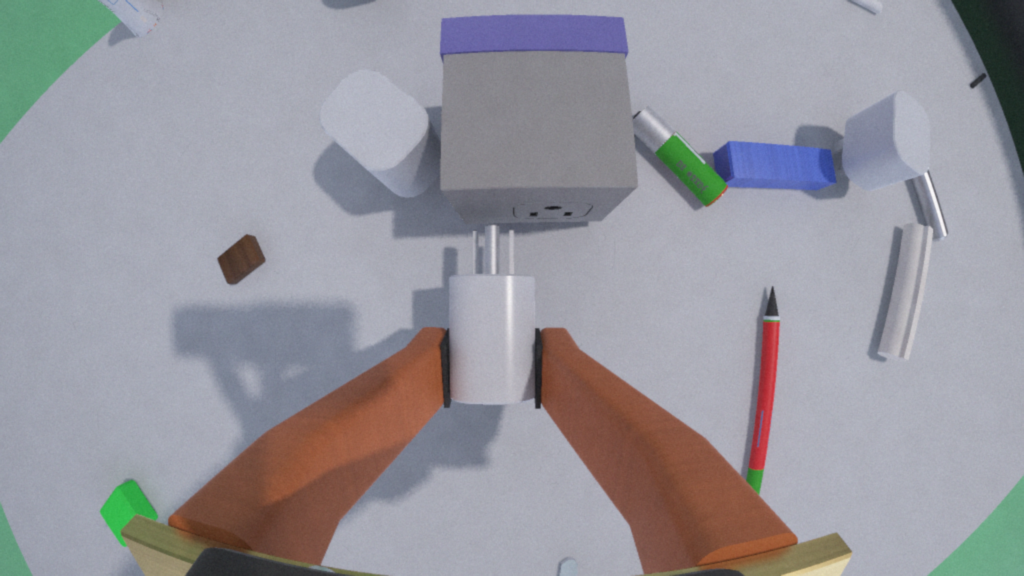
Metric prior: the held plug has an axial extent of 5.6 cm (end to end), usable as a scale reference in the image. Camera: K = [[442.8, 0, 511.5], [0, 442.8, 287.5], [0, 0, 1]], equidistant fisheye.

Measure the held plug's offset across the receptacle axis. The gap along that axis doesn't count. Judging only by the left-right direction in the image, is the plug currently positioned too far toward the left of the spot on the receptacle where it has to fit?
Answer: Yes

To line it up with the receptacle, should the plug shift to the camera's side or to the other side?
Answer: the other side
